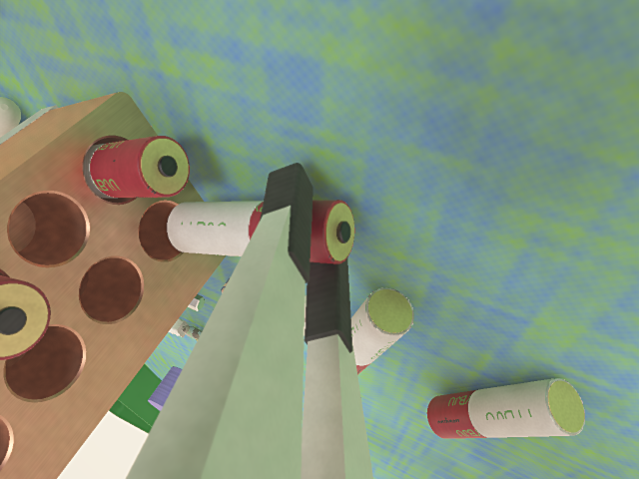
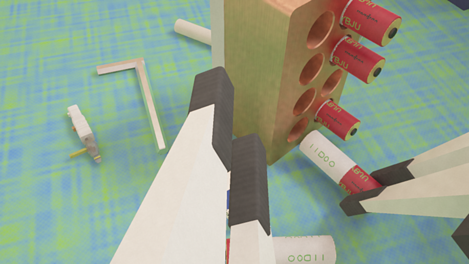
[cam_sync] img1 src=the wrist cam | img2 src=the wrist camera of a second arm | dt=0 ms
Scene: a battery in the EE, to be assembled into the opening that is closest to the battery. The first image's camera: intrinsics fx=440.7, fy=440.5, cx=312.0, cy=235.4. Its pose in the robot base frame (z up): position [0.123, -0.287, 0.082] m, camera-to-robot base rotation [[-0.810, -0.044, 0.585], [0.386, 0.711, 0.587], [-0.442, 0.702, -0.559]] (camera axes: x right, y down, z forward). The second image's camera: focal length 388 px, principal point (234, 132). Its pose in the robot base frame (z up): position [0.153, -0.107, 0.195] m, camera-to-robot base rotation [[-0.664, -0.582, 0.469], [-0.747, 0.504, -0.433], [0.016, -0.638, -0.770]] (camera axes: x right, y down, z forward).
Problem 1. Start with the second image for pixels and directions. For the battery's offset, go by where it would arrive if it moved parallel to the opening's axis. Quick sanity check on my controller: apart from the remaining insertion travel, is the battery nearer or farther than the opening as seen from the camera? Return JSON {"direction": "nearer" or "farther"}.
{"direction": "farther"}

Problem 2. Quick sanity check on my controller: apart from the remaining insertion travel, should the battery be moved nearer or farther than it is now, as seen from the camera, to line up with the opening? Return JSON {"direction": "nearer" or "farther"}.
{"direction": "nearer"}

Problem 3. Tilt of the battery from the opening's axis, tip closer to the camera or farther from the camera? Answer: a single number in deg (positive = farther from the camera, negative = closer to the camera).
-1

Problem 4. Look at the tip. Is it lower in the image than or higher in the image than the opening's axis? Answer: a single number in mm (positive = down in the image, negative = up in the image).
1.2

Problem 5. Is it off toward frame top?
No
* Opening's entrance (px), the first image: (166, 231)
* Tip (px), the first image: (186, 227)
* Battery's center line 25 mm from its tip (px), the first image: (254, 229)
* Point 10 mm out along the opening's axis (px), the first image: (188, 232)
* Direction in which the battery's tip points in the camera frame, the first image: [-0.84, -0.03, 0.54]
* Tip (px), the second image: (307, 139)
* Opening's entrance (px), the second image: (298, 129)
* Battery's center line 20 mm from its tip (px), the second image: (334, 163)
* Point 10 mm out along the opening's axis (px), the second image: (312, 140)
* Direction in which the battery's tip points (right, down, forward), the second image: [-0.64, -0.63, 0.44]
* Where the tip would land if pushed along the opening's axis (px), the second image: (298, 132)
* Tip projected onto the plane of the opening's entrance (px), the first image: (170, 226)

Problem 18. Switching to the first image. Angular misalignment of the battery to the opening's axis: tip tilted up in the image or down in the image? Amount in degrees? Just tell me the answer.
1 degree down
